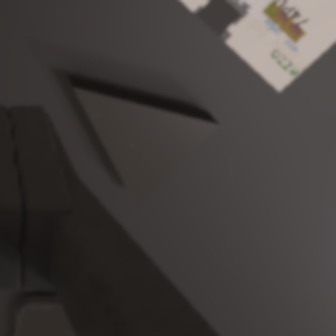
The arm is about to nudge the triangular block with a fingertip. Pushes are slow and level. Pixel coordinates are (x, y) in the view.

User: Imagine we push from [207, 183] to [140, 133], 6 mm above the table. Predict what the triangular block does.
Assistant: It slides along with almost no turn.
